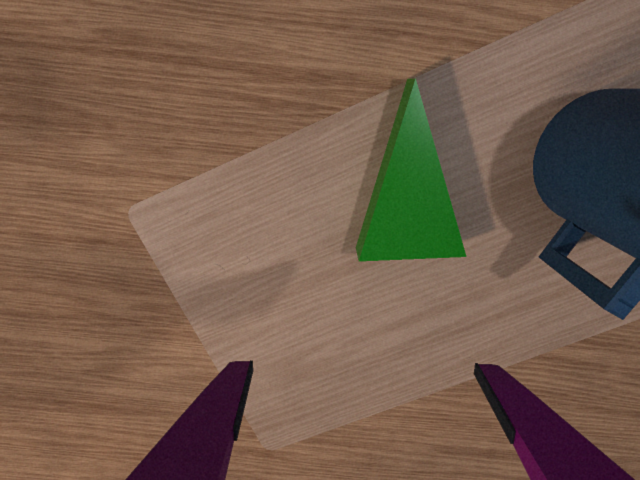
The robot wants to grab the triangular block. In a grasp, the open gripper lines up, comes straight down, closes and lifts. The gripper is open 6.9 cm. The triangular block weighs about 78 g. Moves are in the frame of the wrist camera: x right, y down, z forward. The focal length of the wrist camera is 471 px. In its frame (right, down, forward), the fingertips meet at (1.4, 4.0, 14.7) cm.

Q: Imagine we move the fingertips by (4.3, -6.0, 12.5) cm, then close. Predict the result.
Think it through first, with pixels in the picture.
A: Open fingertips: (357, 204) and (477, 206)
Their height above the table: 2.8 cm
Way in: clear.
Between the pads: nothing. They close 0.3 cm short of it.
Answer: The fingers miss it, and close on air.

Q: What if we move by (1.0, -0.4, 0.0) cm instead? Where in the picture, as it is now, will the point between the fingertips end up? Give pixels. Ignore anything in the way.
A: (397, 354)

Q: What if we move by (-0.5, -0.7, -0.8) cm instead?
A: (348, 349)

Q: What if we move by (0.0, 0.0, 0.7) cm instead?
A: (361, 360)

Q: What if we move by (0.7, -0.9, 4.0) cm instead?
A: (372, 318)
